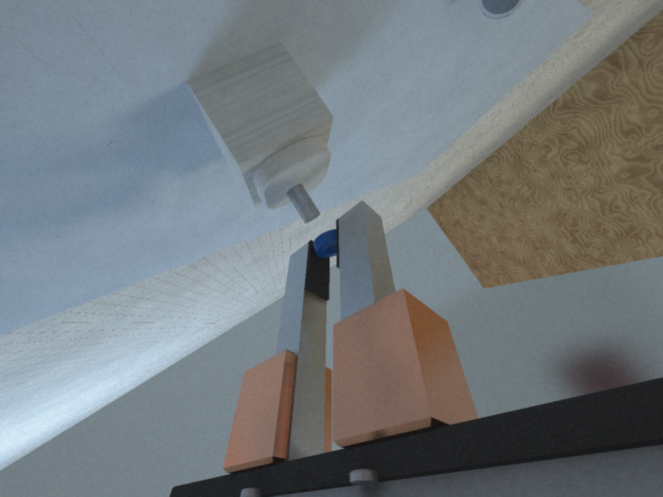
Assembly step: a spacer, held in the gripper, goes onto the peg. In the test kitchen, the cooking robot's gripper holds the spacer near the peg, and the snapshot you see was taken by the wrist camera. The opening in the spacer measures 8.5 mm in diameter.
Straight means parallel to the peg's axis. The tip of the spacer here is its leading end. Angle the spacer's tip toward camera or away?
toward

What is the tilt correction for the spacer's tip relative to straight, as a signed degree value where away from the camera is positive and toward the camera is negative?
-21.1°

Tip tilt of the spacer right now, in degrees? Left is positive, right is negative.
-10.3°

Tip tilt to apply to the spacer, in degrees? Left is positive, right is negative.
+10.3°

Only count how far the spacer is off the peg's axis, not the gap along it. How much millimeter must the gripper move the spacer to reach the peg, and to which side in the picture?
1.7 mm to the left
